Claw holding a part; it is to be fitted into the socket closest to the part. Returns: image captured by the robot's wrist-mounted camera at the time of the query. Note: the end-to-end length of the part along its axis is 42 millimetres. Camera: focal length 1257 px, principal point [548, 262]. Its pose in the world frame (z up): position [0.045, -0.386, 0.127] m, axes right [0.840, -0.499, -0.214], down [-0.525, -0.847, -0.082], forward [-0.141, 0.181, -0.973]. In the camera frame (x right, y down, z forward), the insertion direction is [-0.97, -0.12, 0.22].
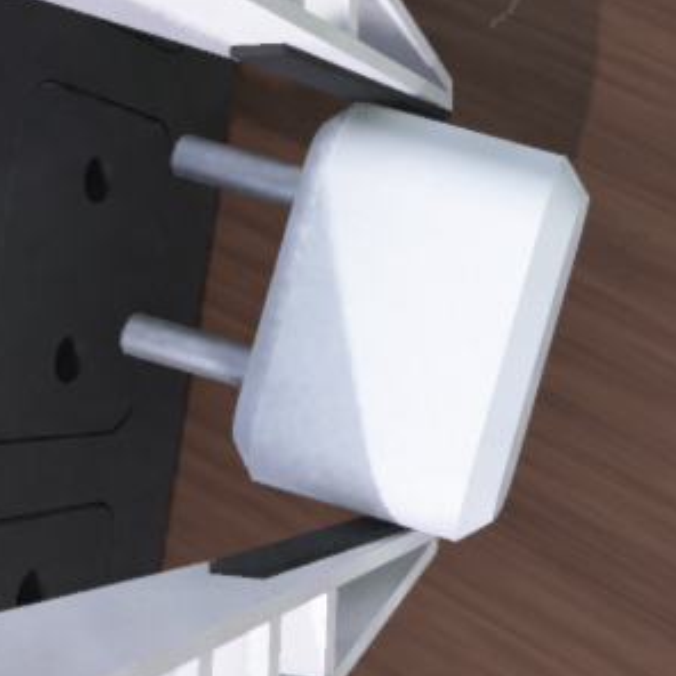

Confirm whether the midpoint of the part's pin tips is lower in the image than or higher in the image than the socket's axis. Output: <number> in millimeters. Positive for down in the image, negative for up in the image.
-3.6

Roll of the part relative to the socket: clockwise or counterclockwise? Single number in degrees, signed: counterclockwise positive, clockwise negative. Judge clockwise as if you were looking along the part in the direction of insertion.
2

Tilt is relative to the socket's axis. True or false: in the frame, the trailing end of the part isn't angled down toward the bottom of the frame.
False

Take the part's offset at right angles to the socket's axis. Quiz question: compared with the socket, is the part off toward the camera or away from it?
Toward it

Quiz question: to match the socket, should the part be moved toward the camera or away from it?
Away from it

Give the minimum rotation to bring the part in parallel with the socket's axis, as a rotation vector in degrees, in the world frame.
[-6, -7, 8]

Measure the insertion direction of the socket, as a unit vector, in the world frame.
[-0.78, 0.63, 0.00]

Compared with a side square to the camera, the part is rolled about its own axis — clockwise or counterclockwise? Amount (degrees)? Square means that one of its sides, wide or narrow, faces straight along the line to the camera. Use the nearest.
4 degrees counterclockwise

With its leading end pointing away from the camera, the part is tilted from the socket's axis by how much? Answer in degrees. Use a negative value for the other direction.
-9

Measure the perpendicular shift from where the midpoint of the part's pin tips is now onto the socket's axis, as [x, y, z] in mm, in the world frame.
[-2.3, -2.8, -1.2]

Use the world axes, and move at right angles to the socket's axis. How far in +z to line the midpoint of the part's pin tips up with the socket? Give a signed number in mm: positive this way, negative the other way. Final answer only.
-1.2
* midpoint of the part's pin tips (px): [152, 242]
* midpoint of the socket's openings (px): [84, 268]
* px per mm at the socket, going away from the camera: 5.5
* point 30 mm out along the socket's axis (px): [350, 306]
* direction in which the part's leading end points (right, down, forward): [-0.96, -0.27, 0.08]
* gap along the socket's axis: 8.0 mm
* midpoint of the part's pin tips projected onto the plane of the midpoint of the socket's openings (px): [83, 233]
